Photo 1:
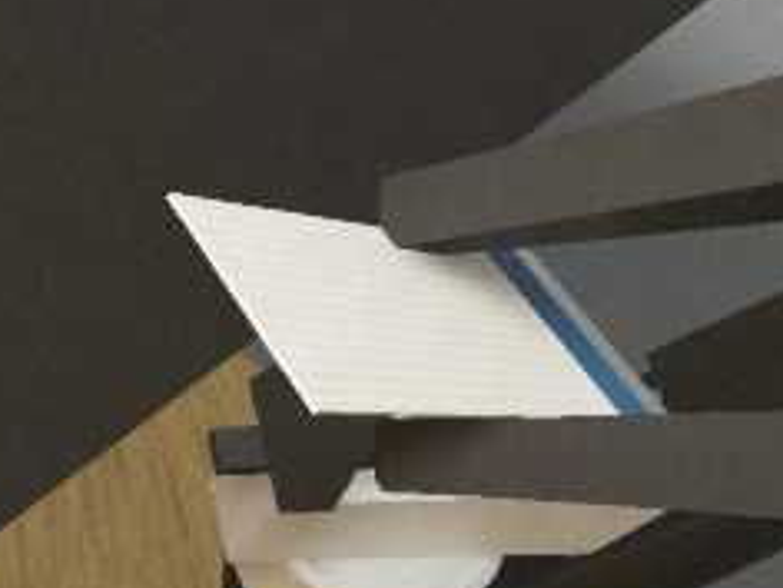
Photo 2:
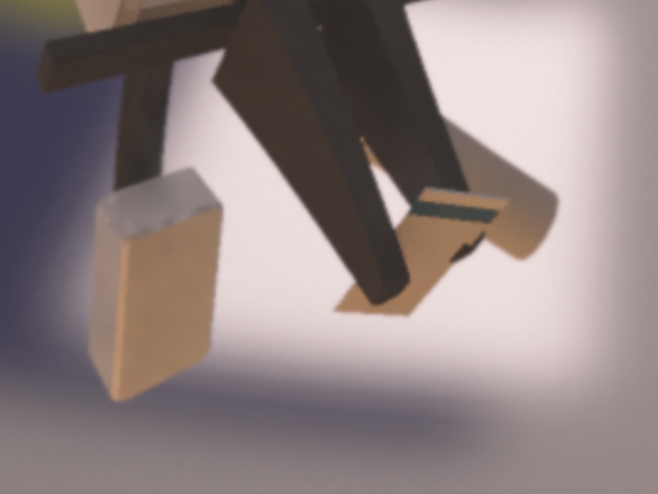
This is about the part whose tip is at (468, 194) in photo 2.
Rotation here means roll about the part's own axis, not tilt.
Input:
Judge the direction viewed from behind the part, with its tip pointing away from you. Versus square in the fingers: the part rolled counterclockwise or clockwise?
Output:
Counterclockwise
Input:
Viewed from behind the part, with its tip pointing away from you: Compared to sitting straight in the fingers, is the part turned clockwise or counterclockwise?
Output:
Counterclockwise
